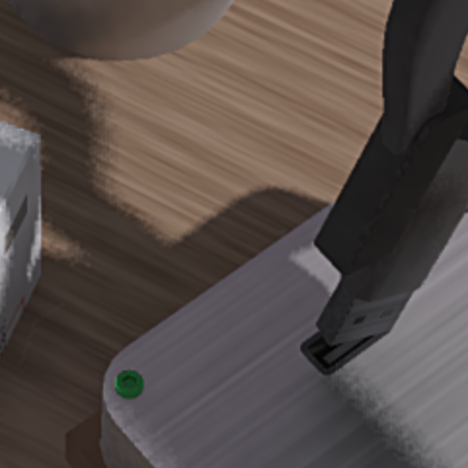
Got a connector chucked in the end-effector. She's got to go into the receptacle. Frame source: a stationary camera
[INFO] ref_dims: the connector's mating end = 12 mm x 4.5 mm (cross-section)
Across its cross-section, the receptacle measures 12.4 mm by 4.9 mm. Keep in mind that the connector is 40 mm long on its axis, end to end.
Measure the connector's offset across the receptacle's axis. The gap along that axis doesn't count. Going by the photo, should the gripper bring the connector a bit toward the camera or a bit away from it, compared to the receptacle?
A bit away from the camera, 1.0 mm.
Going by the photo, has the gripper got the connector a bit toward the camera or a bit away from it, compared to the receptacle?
A bit toward the camera, 1.0 mm.
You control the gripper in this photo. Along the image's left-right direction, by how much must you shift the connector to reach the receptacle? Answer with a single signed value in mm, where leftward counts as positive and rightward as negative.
+0.7 mm
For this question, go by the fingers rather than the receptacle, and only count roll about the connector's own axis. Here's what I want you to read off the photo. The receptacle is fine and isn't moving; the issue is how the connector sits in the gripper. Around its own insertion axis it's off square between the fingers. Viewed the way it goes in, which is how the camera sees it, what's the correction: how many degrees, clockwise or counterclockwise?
12 degrees counterclockwise
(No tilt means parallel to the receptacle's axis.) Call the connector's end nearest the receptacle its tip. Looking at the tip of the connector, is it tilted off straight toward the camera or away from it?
Toward
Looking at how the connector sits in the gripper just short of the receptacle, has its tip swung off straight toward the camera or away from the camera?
Its tip has swung 14° toward the camera.
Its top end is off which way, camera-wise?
Away from the camera.
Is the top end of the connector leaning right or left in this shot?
Right.
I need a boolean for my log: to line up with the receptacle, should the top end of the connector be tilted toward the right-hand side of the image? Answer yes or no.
no
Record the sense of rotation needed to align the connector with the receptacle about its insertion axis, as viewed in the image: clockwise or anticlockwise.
anticlockwise
